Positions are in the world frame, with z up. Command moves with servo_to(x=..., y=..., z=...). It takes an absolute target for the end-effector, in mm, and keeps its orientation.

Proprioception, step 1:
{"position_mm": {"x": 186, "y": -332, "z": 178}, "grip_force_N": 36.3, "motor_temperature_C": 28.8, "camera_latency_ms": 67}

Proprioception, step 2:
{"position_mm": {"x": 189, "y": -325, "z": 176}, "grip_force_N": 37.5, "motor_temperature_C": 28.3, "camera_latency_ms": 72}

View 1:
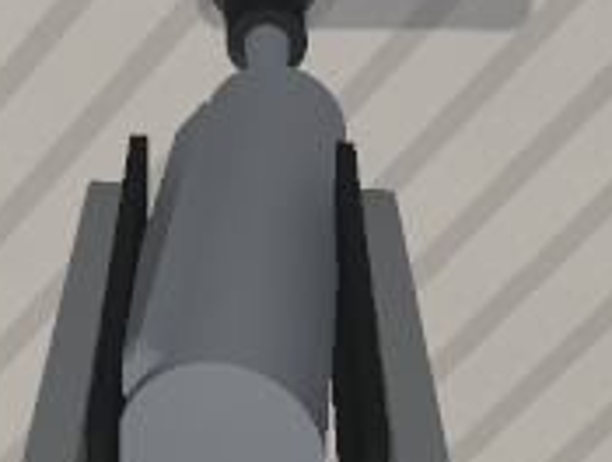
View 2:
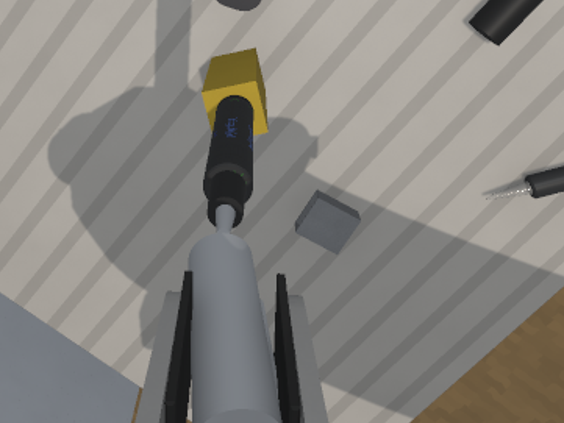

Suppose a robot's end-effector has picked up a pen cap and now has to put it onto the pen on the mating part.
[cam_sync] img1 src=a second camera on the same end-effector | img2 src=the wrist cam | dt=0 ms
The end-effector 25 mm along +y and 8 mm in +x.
servo_to(x=197, y=-300, z=176)

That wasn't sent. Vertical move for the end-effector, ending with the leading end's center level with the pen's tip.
servo_to(x=189, y=-325, z=167)

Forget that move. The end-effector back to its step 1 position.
servo_to(x=186, y=-332, z=178)
